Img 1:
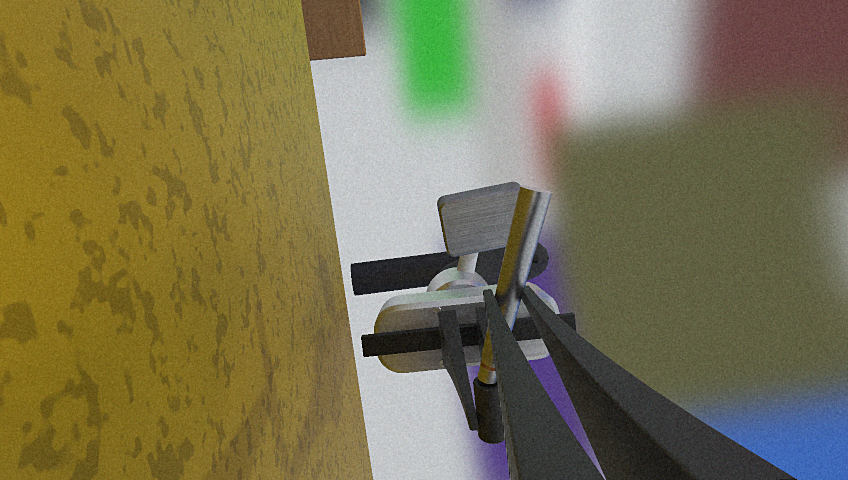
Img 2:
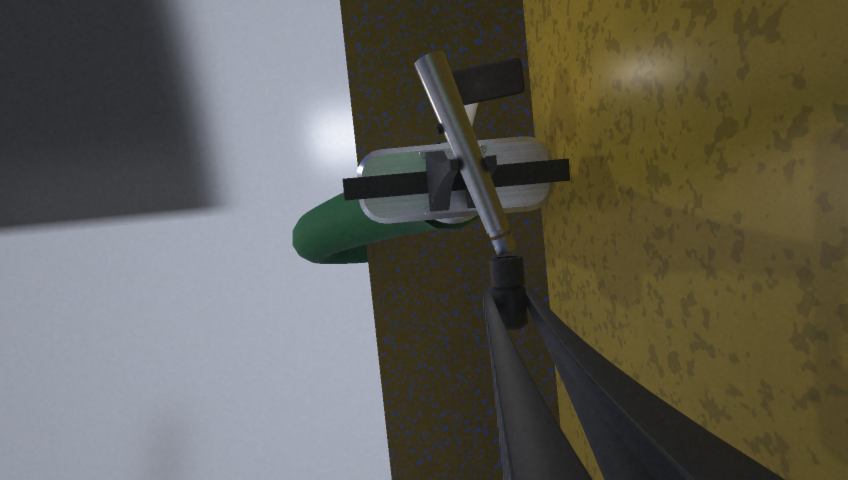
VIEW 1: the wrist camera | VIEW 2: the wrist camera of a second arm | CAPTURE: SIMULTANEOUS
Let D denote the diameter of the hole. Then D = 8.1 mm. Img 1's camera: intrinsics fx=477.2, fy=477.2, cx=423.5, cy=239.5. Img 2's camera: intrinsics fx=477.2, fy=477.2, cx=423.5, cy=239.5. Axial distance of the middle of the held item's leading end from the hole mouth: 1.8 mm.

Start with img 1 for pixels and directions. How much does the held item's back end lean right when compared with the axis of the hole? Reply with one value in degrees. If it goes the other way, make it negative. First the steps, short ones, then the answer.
Leading end at (486,378)
50 mm back along its center line: (520,248)
If it were straight, that would be at (475,247)
The difference has a component of 45.0 px right
At about 3.02 px/mm, that's 45.0 / 3.02 = 14.9 mm
Its back end leans asin(14.9 / 50) = 17° that way, so its leading end points left
=> 17
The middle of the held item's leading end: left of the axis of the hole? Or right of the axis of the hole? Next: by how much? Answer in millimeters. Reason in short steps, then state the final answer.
Leading end at (486,378), hole at (488,380)
Gap along the axis ≈ 1.8 mm
Pushed straight in, it lands at (487,383)
Its miss has a component of 1.6 px left
Scale that way ≈ 2.76 px/mm
Offset = 1.6 / 2.76 = 0.6 mm
=> 0.6 mm left
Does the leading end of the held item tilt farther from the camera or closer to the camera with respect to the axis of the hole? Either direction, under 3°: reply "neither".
neither
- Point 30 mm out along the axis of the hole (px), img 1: (482,305)
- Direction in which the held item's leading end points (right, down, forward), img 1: [-0.19, 0.95, 0.26]
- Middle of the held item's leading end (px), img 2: (507,251)
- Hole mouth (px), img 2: (506,257)
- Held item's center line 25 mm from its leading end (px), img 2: (479,183)
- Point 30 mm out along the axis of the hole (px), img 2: (499,169)
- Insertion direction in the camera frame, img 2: [0.09, 1.00, 0.05]
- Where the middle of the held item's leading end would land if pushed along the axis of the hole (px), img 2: (507,256)
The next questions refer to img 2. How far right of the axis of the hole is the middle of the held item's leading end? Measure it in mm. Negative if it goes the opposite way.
0.5
